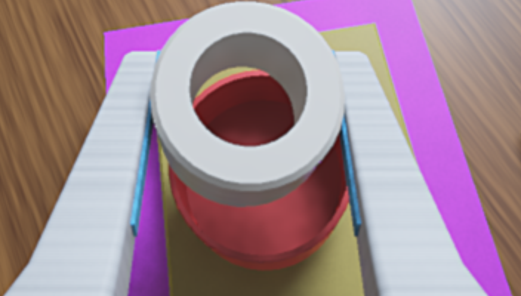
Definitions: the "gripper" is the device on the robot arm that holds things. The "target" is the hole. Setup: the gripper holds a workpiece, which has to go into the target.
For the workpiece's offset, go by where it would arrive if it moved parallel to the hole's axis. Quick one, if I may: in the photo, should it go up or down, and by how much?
Down, 5.5 mm

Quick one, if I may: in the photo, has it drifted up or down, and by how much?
Up, 5.5 mm

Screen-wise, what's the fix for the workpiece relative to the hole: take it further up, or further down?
Take it further down on the screen.

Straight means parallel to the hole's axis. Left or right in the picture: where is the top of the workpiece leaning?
Right

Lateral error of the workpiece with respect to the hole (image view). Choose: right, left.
Left

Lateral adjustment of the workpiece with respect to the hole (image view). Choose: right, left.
Right
